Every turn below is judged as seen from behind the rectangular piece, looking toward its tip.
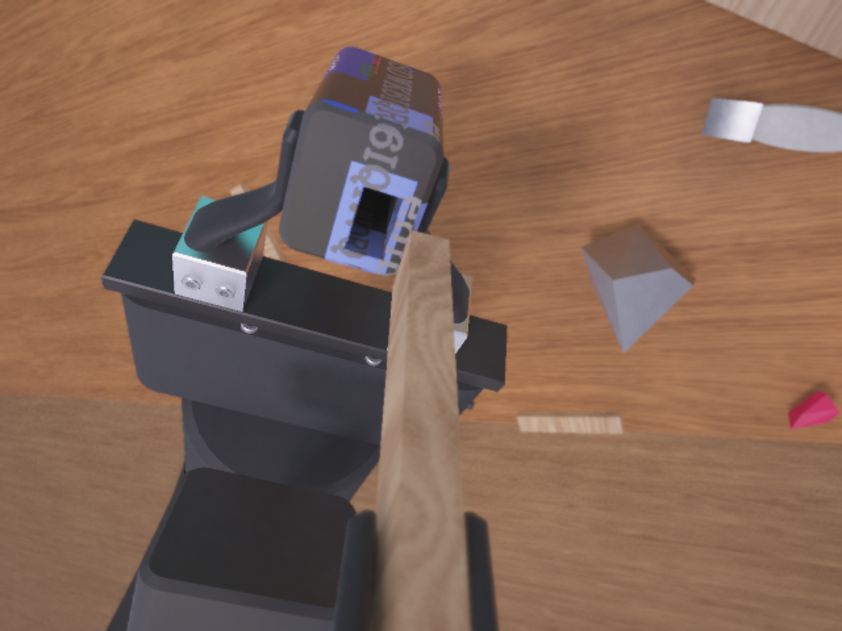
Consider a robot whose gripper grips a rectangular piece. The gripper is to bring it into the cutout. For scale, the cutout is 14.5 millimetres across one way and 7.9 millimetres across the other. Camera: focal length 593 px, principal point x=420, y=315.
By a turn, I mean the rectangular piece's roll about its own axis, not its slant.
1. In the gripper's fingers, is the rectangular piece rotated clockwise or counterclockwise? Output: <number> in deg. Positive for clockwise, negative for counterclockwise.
+15
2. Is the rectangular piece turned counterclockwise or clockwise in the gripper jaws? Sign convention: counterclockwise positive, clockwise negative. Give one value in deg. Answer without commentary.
-15
